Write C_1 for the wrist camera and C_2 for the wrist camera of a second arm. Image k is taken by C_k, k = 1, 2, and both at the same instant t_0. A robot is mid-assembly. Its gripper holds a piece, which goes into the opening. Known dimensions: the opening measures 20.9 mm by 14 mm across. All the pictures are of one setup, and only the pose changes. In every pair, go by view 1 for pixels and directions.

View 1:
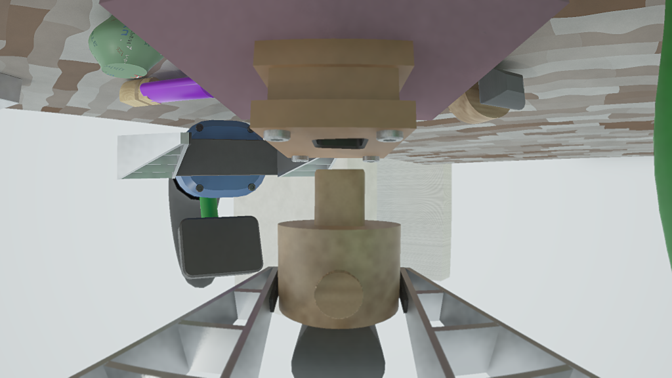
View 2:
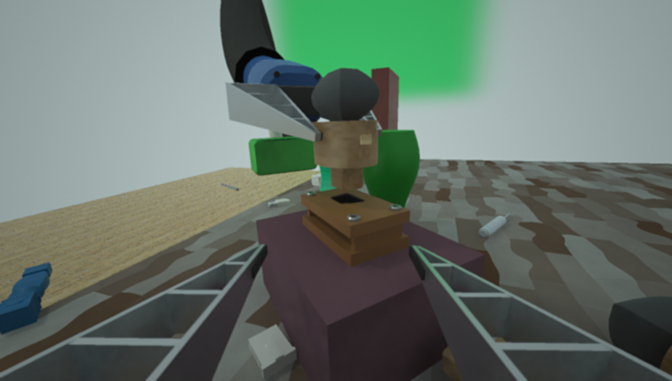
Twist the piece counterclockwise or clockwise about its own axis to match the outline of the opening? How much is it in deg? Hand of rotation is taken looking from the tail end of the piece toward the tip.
0°
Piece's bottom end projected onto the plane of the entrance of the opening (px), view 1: (339, 144)

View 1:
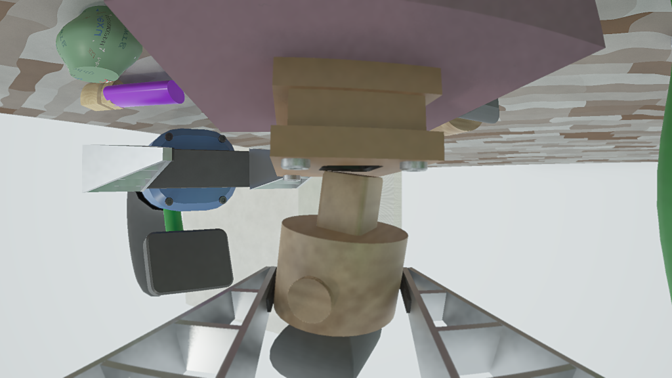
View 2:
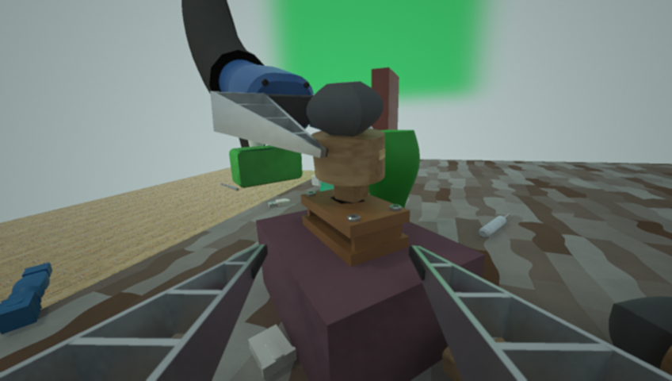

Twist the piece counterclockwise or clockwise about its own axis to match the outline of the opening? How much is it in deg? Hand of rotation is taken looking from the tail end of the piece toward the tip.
Clockwise, 27°
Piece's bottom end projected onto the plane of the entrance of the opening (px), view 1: (353, 169)

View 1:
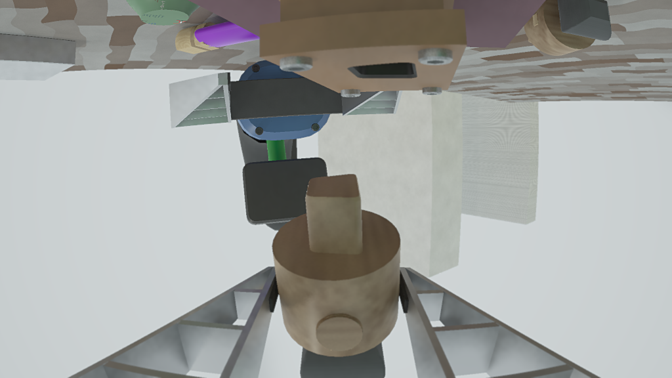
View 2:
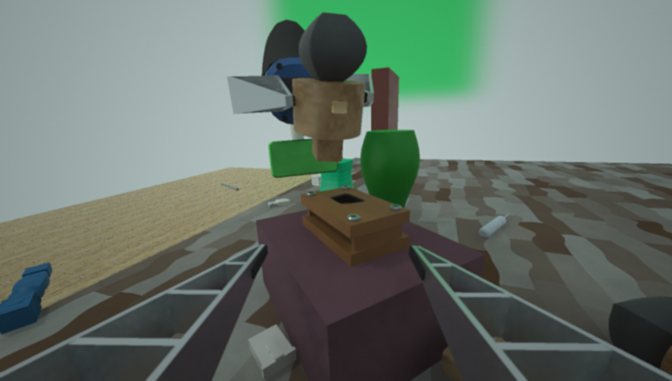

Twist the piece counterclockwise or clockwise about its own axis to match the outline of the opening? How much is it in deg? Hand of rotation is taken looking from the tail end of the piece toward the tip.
Counterclockwise, 14°
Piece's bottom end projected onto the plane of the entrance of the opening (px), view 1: (330, 77)

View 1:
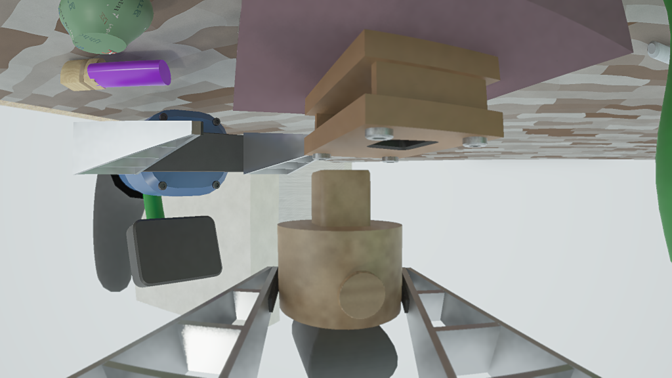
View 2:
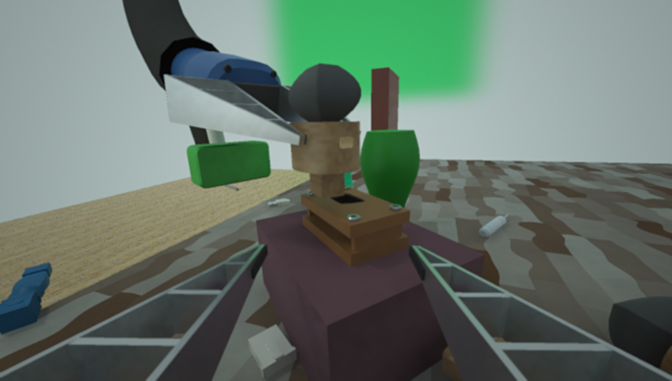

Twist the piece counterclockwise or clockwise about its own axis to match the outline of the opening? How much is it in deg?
Clockwise, 2°
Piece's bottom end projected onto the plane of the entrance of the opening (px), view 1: (338, 144)

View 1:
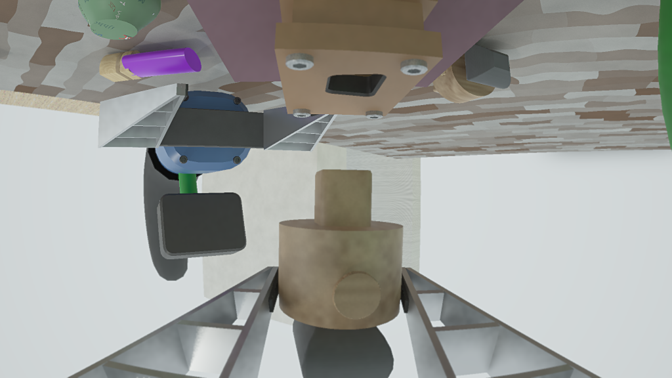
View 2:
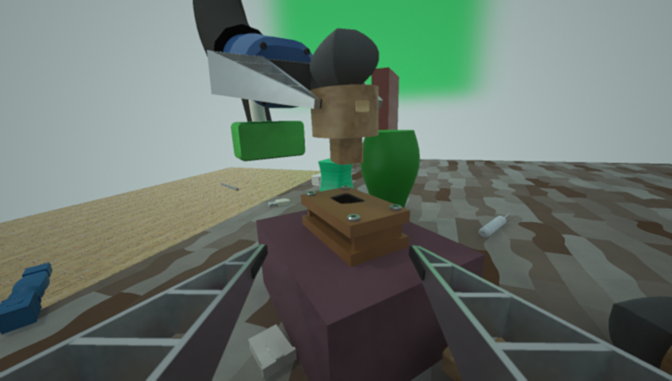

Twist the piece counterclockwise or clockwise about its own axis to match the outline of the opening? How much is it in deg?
Counterclockwise, 6°
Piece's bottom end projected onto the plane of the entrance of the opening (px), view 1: (341, 90)

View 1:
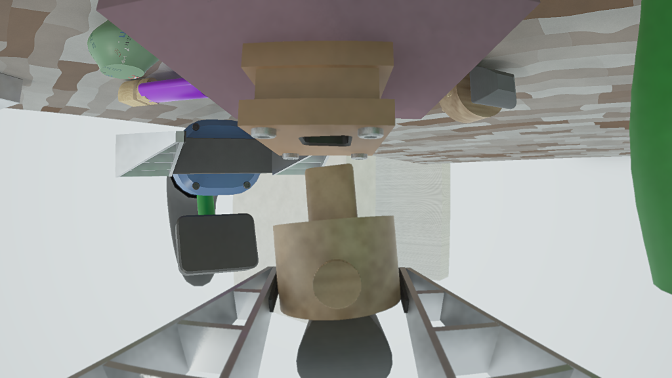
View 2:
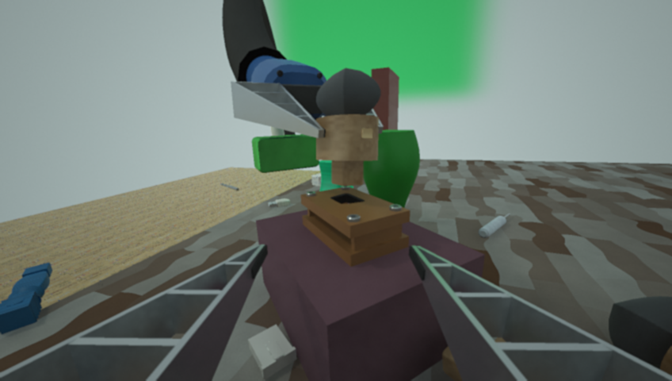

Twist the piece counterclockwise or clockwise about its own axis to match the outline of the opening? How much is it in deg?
0°
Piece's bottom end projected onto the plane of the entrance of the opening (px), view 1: (329, 140)
